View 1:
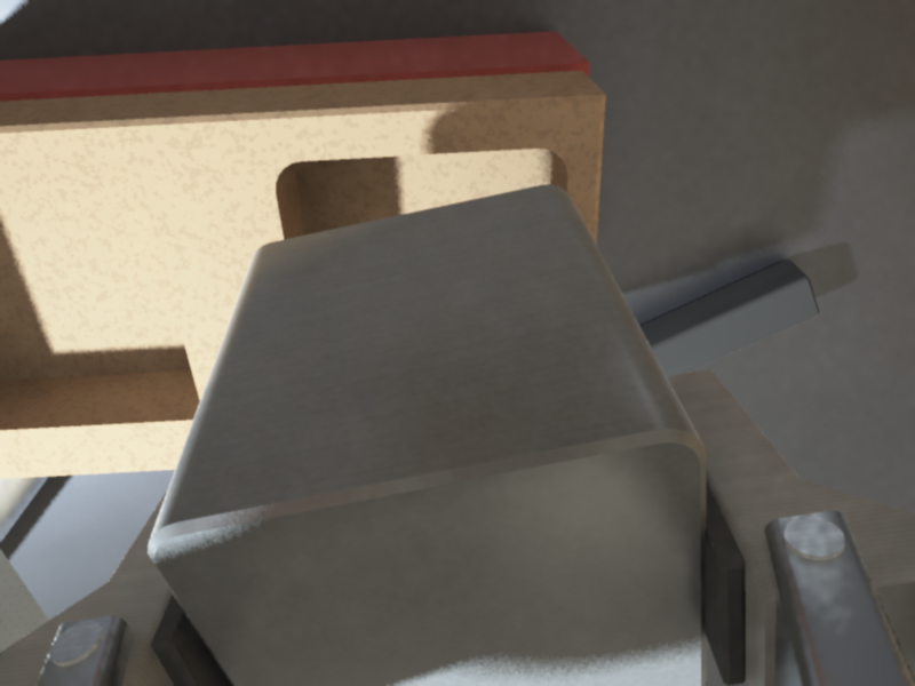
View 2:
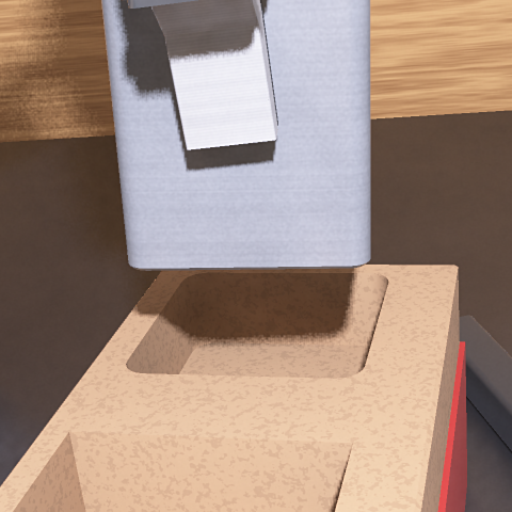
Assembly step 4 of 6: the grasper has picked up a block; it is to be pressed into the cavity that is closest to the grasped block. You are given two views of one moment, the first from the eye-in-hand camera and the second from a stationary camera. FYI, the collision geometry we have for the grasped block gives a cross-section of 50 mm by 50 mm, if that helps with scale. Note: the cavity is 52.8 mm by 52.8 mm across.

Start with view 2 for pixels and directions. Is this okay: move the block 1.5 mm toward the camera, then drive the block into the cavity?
No. Swing the block's back end 3.1 deg left, pivoting on its leading end. Turn it 8.7 deg clockwise, as seen from its back end. Then make that move, and guide it straight in.
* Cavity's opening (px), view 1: [428, 289]
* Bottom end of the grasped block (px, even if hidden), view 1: [438, 346]
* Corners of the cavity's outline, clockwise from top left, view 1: [270, 162], [568, 147], [559, 393], [313, 406]
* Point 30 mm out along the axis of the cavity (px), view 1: [429, 372]
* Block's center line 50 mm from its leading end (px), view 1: [461, 592]
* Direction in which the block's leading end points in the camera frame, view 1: [-0.07, -0.55, 0.83]
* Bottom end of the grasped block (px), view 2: [256, 228]
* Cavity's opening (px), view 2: [264, 319]
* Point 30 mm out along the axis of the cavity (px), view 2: [251, 197]
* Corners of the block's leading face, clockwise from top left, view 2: [166, 196], [364, 193], [366, 268], [130, 270]
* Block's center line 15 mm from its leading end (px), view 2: [253, 163]
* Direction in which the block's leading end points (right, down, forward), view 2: [0.04, 0.91, 0.42]
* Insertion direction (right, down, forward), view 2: [0.09, 0.89, 0.44]
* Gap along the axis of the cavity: 22.0 mm
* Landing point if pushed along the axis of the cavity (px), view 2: [266, 316]
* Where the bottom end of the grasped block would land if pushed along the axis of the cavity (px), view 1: [437, 289]
